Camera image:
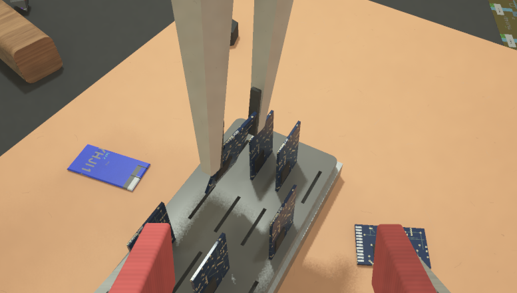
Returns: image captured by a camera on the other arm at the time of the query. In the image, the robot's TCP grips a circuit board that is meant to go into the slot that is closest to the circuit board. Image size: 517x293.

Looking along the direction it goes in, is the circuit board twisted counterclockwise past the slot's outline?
No.
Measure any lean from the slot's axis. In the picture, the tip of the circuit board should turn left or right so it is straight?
right
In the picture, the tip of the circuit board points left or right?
left
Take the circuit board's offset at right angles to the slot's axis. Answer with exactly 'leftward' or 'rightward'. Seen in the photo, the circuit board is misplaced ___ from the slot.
leftward
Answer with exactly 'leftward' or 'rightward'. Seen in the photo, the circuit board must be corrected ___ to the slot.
rightward
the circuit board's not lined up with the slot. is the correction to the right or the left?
to the right
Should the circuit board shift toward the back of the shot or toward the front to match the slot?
Toward the front
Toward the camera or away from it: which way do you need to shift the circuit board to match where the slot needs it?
Toward
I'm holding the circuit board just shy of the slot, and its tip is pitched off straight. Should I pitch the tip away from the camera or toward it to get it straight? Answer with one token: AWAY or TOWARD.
TOWARD
